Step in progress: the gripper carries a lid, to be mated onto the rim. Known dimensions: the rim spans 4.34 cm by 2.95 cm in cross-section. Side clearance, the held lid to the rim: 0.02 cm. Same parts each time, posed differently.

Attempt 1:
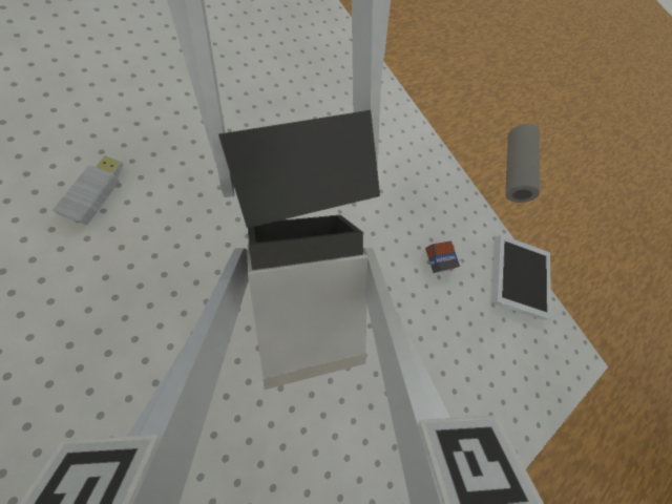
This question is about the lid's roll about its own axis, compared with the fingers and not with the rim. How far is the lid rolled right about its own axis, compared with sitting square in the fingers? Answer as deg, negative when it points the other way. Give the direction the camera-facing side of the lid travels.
0
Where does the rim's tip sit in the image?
[302, 227]
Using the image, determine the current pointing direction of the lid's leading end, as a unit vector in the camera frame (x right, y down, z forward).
[0.16, 0.91, 0.37]

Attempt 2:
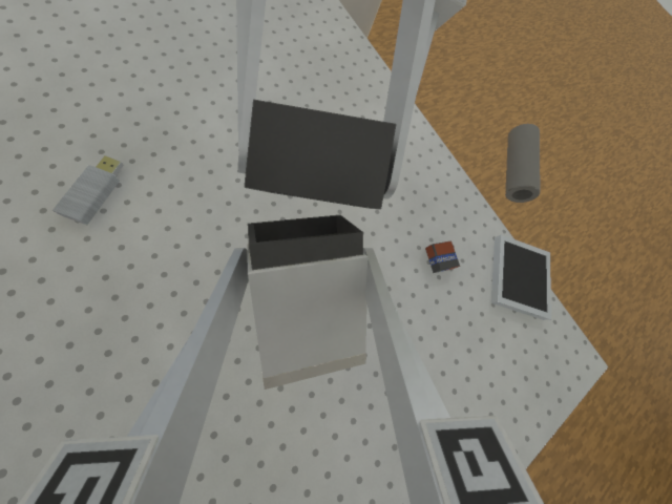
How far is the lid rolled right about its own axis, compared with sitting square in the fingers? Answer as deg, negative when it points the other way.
-18
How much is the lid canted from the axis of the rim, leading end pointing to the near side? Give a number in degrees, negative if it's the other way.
12
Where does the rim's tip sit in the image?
[302, 227]
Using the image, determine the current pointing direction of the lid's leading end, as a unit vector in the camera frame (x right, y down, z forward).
[-0.16, 0.98, 0.15]

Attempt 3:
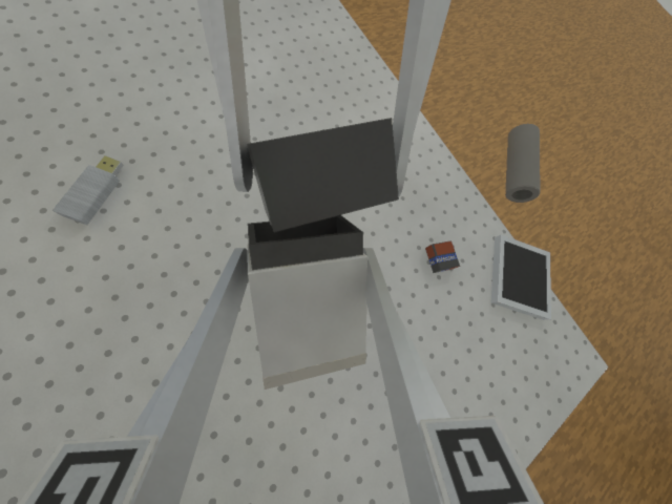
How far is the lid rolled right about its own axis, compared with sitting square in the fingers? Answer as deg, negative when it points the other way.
16
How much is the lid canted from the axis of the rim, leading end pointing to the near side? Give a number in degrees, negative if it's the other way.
-1
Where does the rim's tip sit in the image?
[302, 227]
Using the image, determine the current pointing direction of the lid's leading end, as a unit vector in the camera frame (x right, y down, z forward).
[0.16, 0.91, 0.39]

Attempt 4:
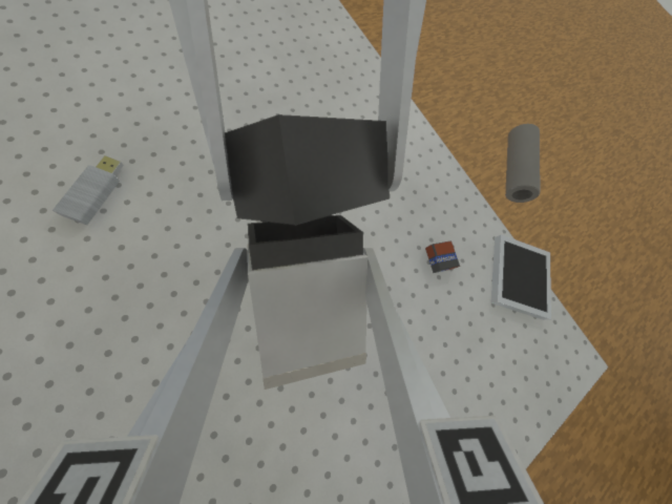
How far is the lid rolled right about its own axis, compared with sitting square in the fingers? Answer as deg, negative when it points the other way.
29
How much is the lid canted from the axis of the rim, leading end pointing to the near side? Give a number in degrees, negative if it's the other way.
5
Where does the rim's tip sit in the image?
[302, 227]
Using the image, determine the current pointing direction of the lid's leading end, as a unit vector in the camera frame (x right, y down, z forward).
[0.10, 0.95, 0.29]

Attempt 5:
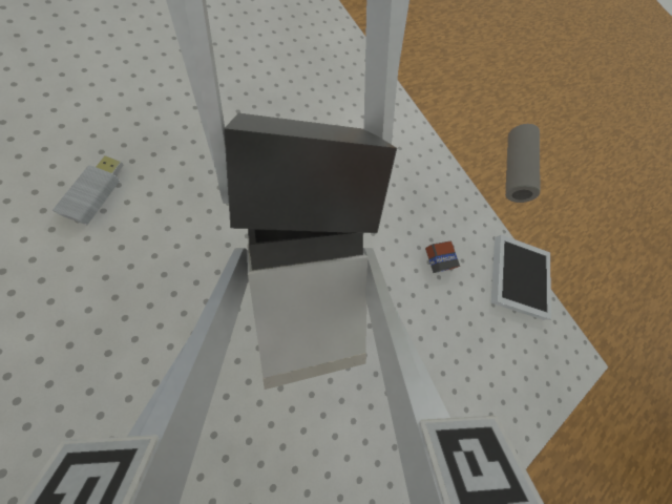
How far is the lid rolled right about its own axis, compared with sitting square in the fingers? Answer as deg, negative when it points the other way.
-7
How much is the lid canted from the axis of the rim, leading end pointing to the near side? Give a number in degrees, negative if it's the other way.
-10
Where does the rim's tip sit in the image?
[302, 227]
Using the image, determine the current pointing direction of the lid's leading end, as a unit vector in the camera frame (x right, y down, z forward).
[-0.14, 0.86, 0.50]

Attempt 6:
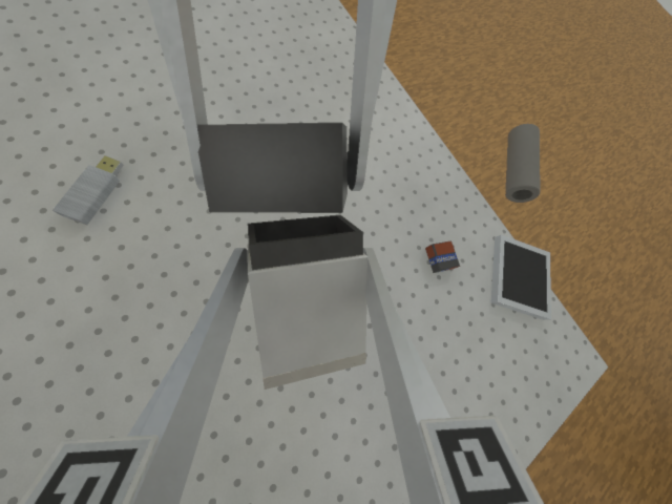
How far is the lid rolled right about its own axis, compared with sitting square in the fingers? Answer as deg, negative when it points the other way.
-16
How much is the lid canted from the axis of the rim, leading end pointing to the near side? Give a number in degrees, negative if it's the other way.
0
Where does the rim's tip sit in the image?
[302, 227]
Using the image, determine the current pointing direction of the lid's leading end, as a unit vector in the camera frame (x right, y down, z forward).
[0.01, 0.93, 0.36]

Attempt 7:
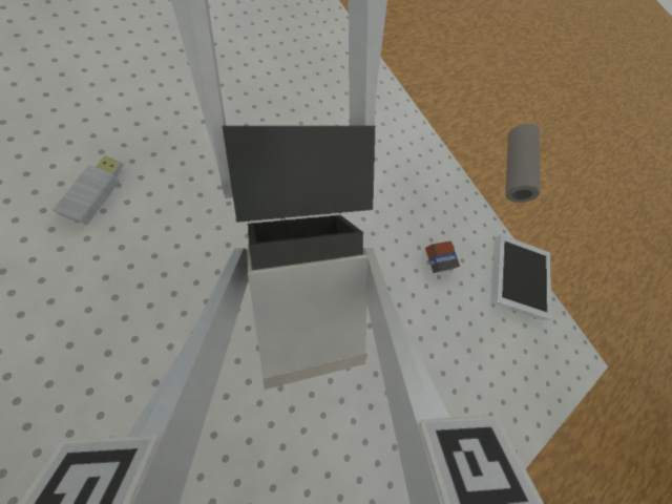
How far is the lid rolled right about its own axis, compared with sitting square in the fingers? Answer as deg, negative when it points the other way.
0
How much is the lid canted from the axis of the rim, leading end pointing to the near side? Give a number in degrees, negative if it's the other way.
0
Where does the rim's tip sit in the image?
[302, 227]
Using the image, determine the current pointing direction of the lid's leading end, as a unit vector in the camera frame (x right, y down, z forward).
[0.01, 0.93, 0.36]

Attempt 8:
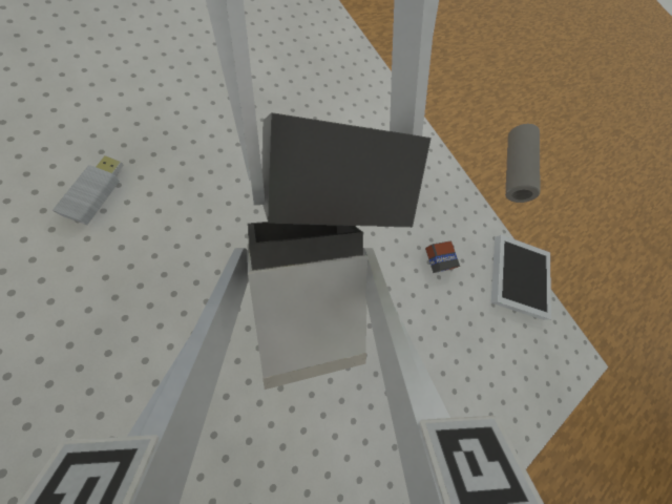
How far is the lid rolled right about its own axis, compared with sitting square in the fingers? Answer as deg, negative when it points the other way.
0
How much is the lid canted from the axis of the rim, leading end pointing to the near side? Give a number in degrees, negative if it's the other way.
1
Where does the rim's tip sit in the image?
[302, 227]
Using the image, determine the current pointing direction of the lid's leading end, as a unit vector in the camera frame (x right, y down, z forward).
[-0.12, 0.94, 0.33]
